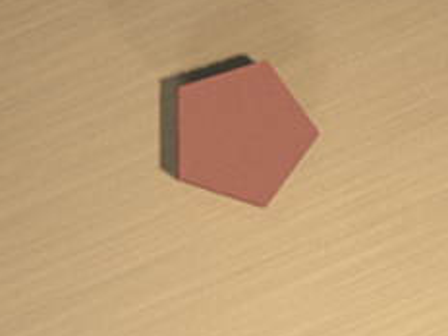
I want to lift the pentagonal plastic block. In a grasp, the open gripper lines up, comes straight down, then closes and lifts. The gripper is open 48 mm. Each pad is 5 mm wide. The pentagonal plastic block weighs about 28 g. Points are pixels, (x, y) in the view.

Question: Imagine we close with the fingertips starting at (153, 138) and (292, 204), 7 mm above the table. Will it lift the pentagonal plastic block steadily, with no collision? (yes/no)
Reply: yes
